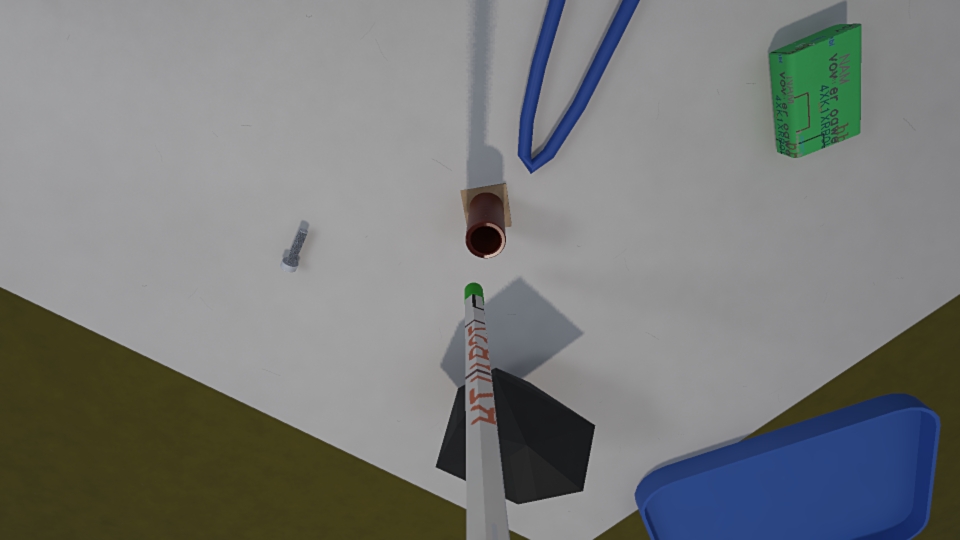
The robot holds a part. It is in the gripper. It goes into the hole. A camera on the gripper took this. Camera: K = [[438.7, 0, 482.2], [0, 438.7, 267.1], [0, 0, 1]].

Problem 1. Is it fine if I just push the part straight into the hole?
No. Tilt the part's tail end 3° left and 11° away from the camera, pivoting on its leading end. Shift the part 4.0 mm right and 22.6 mm toward the camera. Then guide it straight in.
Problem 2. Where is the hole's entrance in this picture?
(485, 240)
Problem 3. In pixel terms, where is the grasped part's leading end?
(473, 290)
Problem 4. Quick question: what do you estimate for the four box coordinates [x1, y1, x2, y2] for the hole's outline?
[470, 226, 500, 254]
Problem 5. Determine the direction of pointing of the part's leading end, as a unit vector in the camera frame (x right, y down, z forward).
[-0.04, -0.30, 0.95]
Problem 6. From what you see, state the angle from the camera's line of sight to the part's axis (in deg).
20
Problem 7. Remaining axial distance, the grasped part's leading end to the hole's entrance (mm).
1.9 mm
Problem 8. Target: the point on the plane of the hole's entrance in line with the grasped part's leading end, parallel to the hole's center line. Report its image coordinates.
(473, 288)
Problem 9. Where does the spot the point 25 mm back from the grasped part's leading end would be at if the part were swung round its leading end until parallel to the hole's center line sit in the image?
(471, 325)
